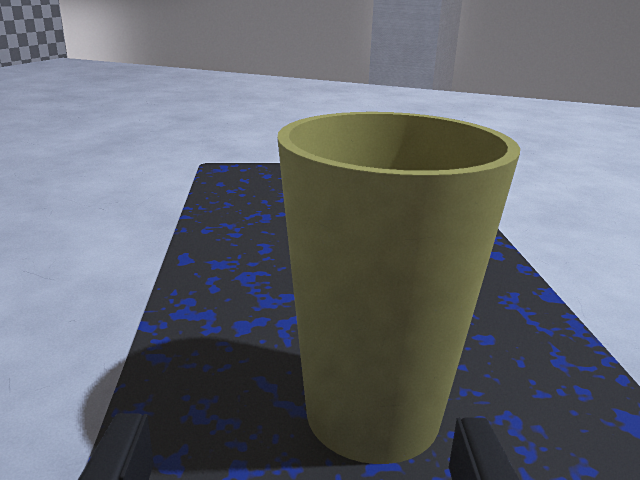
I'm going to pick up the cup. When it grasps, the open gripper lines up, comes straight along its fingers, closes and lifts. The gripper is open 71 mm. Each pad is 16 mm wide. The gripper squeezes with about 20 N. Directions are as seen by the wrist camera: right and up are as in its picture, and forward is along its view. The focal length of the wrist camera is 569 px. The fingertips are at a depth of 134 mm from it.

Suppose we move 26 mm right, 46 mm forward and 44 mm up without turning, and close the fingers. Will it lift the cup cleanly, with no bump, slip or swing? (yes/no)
yes

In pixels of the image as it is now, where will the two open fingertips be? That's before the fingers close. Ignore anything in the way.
[277, 247] and [500, 251]

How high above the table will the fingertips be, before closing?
74 mm
